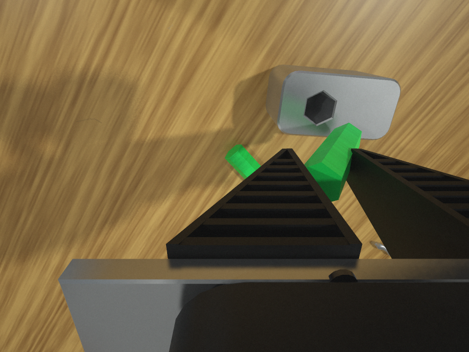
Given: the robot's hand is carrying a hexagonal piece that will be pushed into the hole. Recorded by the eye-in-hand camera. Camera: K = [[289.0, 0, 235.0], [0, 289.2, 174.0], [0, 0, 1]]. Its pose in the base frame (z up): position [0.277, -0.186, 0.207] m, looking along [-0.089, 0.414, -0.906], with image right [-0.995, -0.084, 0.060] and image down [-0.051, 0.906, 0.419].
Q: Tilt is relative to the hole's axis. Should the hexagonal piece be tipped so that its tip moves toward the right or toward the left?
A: Its tip should move toward the left.

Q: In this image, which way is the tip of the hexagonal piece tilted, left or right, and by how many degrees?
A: Right, 30 degrees

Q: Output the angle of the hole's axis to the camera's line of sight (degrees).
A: 23

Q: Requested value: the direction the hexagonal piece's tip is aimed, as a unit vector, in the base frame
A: [-0.51, 0.01, -0.86]

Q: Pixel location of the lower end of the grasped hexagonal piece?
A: (346, 137)

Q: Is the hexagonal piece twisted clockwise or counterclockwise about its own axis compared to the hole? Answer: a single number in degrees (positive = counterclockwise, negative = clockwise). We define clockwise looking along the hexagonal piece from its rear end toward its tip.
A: +5

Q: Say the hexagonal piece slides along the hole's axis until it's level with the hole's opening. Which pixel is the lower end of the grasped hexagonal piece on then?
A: (336, 129)

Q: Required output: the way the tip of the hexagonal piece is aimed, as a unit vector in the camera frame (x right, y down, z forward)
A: [0.45, -0.33, 0.83]

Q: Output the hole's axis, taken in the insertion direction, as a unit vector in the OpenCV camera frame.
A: [-0.06, -0.42, 0.91]

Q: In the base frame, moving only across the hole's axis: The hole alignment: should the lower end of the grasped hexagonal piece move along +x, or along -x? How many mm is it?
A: 12.6 mm +x

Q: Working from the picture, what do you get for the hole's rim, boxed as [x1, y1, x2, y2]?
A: [305, 92, 335, 123]

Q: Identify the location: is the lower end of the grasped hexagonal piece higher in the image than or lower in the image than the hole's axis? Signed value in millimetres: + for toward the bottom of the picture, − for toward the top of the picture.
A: +12.6

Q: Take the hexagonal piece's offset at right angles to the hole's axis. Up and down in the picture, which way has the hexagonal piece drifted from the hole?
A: Down

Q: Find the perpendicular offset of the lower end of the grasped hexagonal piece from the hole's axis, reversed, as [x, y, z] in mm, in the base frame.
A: [12.6, -11.6, 0.0]

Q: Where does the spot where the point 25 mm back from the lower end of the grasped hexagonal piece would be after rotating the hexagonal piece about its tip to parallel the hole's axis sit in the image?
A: (368, 153)

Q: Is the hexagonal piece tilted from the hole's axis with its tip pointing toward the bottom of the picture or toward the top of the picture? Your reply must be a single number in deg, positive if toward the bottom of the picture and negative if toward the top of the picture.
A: +3

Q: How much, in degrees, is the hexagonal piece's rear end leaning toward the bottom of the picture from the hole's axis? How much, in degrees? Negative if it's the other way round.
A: -3

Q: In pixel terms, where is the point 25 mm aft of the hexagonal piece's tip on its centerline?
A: (339, 149)

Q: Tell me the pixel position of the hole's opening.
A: (320, 108)
